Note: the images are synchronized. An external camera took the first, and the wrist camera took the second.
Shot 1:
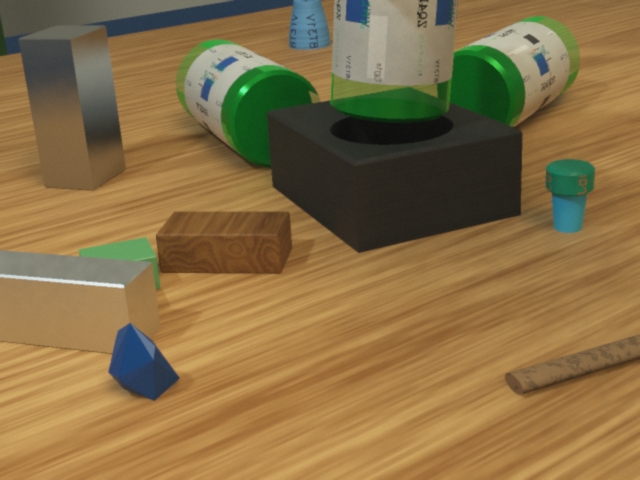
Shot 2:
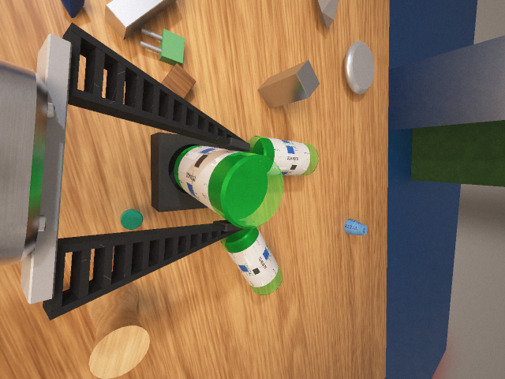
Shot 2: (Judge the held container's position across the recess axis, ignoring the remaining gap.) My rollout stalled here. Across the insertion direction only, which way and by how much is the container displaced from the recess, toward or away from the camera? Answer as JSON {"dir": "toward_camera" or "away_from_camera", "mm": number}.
{"dir": "away_from_camera", "mm": 1.6}
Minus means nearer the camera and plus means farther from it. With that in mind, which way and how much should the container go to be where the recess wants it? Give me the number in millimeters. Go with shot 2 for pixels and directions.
-1.6 mm
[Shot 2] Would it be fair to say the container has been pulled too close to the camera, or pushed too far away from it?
pushed
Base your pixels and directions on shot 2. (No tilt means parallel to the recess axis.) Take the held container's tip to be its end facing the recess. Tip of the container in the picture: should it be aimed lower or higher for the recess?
lower
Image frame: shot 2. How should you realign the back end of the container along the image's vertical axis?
Tilt it up
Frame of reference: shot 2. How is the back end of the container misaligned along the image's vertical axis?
Tilted down
